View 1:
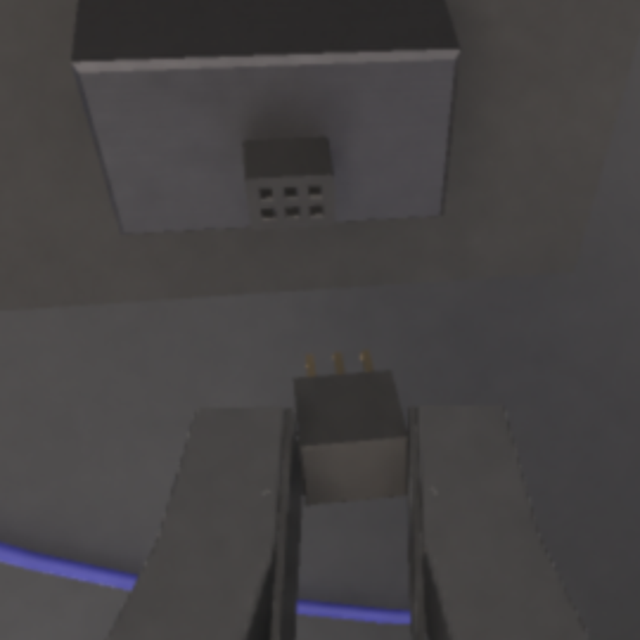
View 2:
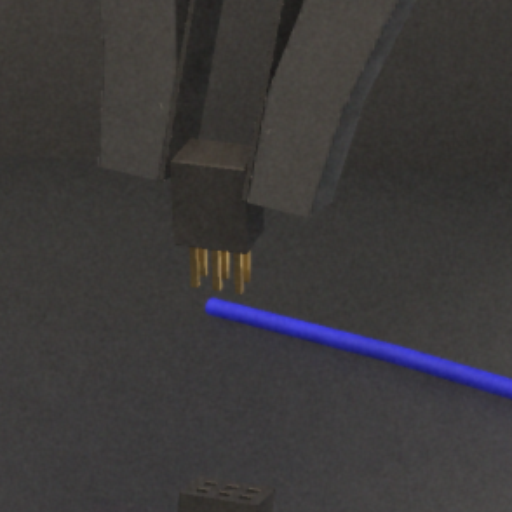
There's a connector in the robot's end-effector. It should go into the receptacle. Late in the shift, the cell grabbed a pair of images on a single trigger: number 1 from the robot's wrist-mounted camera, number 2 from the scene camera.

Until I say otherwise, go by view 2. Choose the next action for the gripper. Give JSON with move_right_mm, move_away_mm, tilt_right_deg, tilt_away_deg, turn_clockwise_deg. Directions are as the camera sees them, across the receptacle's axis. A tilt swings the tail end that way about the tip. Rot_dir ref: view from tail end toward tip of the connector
{"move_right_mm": 3.4, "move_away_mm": -1.2, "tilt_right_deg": 5, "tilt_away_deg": 18, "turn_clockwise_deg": 0}
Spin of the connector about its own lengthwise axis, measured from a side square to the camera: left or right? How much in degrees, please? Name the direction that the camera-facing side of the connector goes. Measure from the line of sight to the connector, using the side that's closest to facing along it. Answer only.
Left, 20°
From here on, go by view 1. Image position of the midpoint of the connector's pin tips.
(338, 368)
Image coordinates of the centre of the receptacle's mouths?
(291, 203)
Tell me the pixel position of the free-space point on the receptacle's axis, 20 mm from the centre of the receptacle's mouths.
(302, 302)
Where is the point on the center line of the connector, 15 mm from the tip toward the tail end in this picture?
(349, 436)
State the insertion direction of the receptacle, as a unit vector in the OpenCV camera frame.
[-0.15, -0.83, 0.54]
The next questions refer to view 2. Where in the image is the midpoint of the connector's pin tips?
(221, 283)
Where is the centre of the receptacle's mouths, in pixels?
(227, 490)
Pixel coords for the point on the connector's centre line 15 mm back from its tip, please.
(218, 195)
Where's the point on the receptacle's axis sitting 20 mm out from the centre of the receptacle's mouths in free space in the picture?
(237, 362)
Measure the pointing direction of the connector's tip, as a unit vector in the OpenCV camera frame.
[-0.01, 0.91, 0.41]
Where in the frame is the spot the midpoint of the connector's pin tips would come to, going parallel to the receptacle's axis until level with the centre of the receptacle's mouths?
(205, 486)
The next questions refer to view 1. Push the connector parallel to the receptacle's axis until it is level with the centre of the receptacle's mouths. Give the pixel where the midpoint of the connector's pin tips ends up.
(316, 202)
